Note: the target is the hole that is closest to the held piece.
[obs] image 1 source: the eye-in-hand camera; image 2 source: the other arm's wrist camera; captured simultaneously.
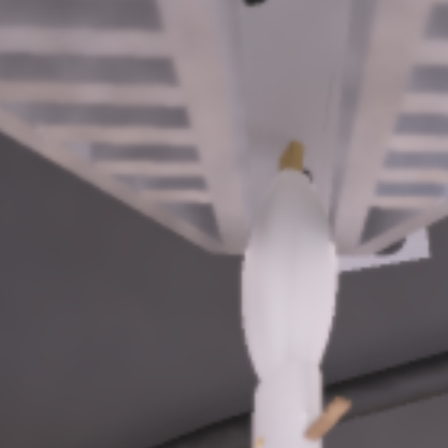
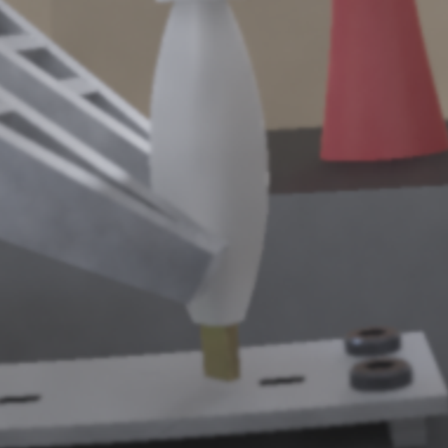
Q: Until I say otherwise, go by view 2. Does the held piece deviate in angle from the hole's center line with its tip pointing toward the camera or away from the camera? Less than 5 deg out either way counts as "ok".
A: ok
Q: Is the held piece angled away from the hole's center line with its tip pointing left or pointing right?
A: left
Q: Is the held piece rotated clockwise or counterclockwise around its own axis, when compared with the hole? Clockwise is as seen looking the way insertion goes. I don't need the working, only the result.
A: clockwise
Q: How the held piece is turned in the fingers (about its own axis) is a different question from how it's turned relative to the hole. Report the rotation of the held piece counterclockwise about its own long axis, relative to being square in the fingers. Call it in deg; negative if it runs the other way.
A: -27
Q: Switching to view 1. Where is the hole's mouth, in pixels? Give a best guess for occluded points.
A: [302, 185]
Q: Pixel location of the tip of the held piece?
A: [291, 152]
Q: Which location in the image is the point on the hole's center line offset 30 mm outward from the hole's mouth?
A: [305, 368]
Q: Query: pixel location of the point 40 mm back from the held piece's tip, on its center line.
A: [286, 425]
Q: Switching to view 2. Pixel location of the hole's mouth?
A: [281, 380]
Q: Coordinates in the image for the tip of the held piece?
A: [222, 377]
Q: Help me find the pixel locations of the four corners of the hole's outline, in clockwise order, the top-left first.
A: [260, 379], [303, 375], [303, 382], [259, 386]
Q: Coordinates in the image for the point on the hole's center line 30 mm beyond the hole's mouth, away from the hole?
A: [252, 62]
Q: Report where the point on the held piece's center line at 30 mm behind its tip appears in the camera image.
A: [203, 57]
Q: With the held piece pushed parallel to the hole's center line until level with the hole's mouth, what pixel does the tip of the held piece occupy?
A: [223, 386]
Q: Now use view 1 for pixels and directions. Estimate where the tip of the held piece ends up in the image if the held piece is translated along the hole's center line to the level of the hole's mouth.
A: [291, 147]
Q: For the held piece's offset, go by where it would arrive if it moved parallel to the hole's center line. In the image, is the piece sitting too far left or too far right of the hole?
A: Left
